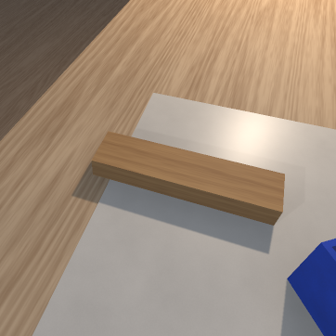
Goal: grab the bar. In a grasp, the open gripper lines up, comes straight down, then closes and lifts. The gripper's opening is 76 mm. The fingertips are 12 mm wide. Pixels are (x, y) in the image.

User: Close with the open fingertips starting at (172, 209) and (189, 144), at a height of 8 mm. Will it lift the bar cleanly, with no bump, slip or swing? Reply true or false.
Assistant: true
